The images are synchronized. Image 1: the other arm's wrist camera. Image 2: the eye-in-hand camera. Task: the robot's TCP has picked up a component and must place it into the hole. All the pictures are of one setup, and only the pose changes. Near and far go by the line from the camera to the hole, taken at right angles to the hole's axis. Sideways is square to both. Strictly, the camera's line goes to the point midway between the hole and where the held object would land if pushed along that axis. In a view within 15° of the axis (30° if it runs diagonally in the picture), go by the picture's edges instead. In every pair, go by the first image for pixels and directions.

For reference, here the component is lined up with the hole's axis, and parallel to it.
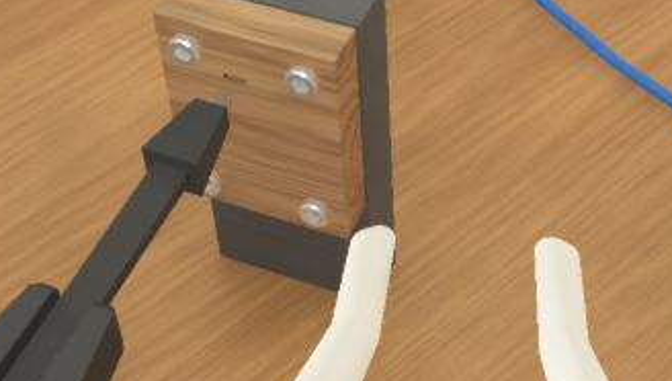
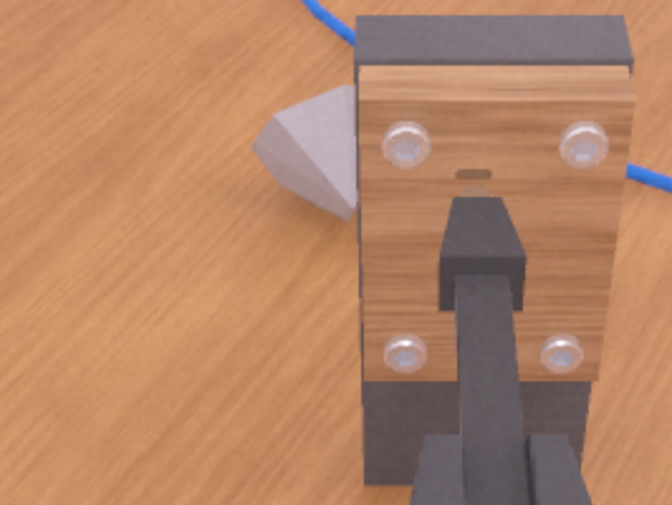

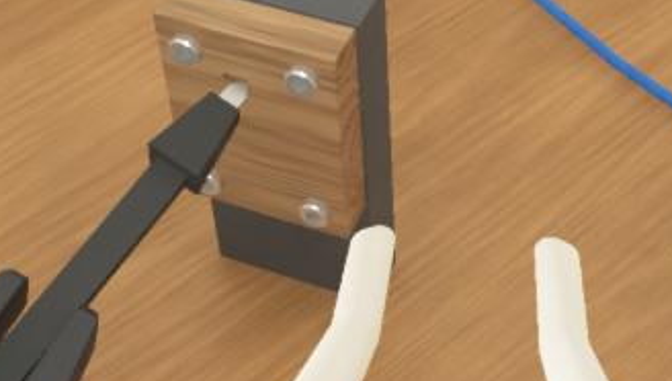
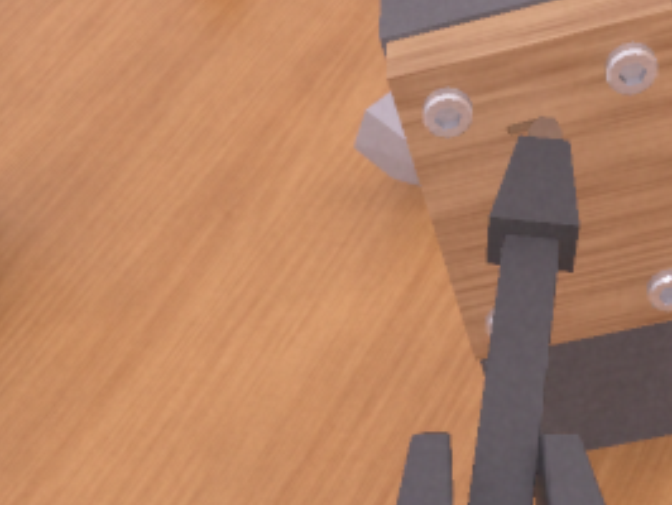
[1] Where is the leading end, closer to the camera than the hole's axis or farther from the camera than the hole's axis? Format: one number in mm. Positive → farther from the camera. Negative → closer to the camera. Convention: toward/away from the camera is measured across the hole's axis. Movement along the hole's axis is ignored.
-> -2
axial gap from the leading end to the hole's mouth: 1 mm

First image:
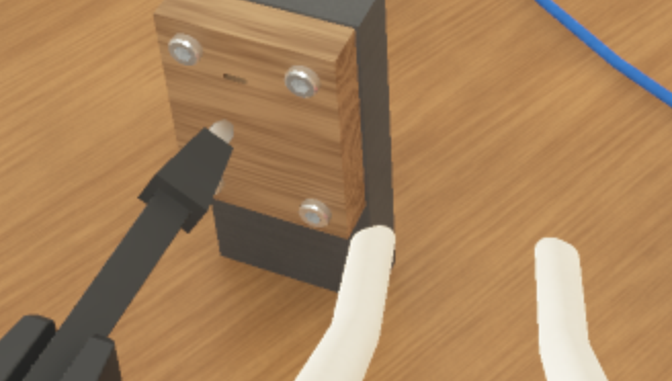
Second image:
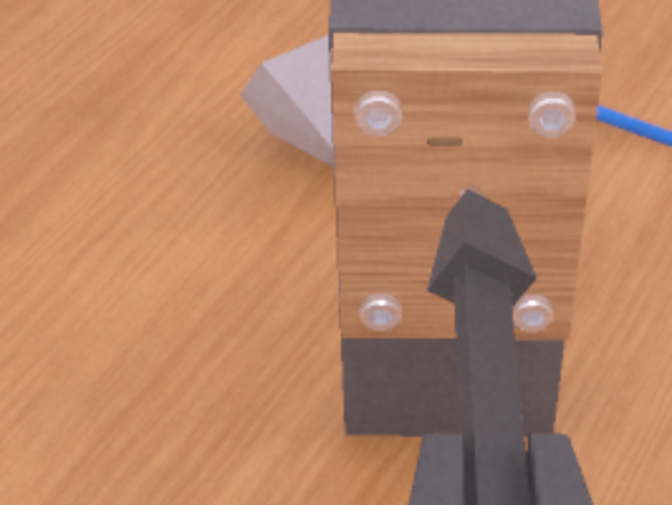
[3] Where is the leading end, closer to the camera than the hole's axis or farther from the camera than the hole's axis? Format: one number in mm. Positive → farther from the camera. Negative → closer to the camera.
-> -2
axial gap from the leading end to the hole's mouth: 9 mm

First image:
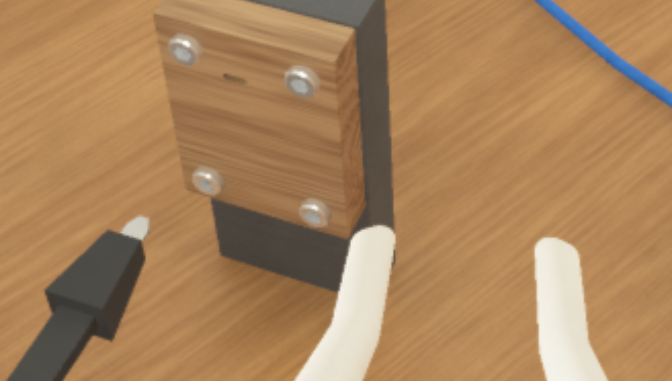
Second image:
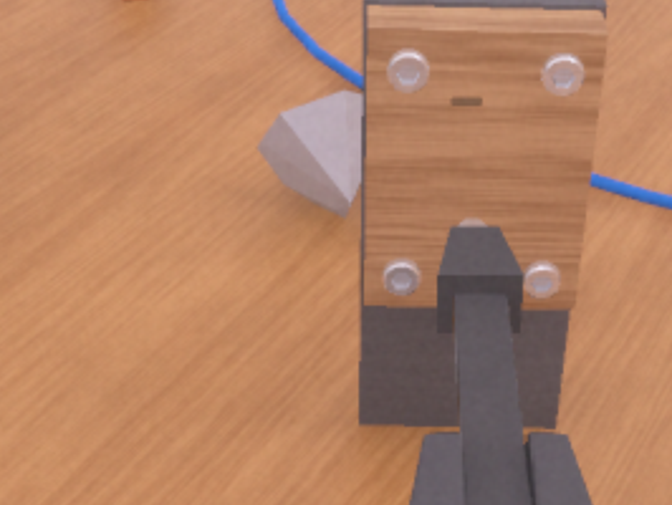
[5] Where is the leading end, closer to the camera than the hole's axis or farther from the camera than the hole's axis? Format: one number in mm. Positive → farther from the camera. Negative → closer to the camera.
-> 2
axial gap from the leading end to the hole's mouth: 29 mm
